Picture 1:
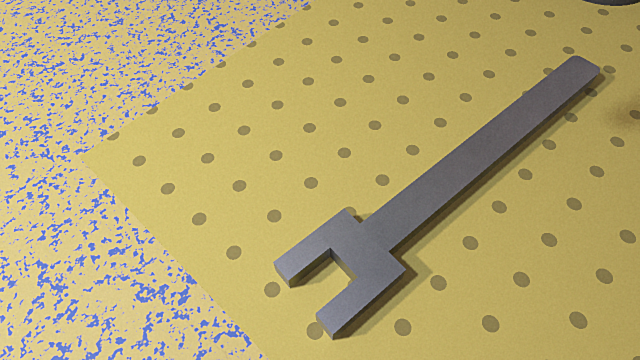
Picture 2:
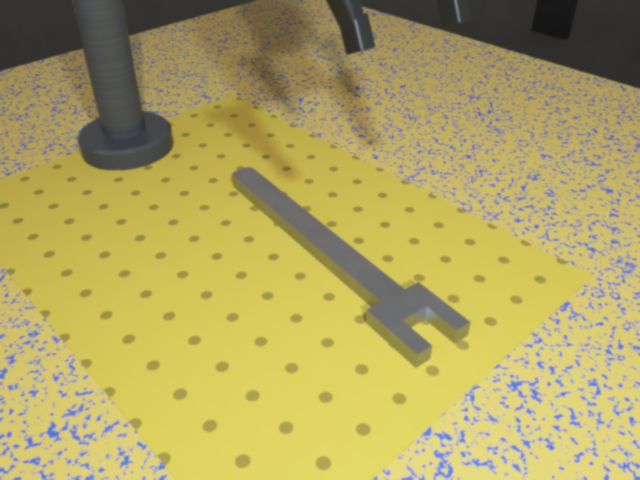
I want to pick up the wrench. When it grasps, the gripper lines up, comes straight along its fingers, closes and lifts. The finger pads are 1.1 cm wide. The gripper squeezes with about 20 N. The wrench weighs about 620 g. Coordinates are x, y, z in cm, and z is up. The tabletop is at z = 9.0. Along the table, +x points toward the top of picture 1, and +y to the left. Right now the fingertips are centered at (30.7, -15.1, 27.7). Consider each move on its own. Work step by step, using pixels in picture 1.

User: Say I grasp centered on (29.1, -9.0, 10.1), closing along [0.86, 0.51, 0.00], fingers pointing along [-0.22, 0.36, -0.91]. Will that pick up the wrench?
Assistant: Open fingertips: (255, 222) and (307, 313)
Their height above the table: 1.1 cm
Way in: a finger hits the wrench at (323, 306).
Answer: No

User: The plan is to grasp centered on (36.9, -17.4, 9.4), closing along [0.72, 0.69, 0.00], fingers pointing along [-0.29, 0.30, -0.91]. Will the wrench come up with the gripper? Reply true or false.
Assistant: Open fingertips: (385, 126) and (457, 178)
Their height above the table: 0.4 cm
Way in: a finger hits the wrench at (474, 161).
Answer: false

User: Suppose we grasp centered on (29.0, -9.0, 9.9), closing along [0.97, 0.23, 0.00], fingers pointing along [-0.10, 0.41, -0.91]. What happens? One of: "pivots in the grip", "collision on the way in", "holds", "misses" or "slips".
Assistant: Open fingertips: (270, 220) and (291, 323)
Their height above the table: 0.9 cm
Way in: clear.
The fingers overlap it by 0.6 cm from their tips.
Width at the pads: 1.6 cm
Once gripped, the pads press on it about 15° from head-on.
Weight: about 620 g
Center of mass: (454, 175)
That's more twist than the pads can resist.
Answer: pivots in the grip

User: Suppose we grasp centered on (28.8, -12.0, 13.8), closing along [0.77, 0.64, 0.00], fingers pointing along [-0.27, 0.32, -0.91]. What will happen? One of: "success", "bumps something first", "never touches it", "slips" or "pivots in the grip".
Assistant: Open fingertips: (298, 197) and (385, 289)
Their height above the table: 4.8 cm
Way in: clear.
Between the pads: nothing. They close 3.6 cm short of it.
Answer: never touches it

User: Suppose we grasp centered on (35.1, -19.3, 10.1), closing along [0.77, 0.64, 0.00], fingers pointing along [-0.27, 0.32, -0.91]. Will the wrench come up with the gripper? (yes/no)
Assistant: Open fingertips: (421, 139) and (498, 200)
Their height above the table: 1.1 cm
Way in: clear.
The fingers overlap it by 0.4 cm from their tips.
Width at the pads: 2.0 cm
Once gripped, the pads press on it head-on.
Weight: about 620 g
Center of mass: (454, 175)
The pads can hold that.
Answer: yes
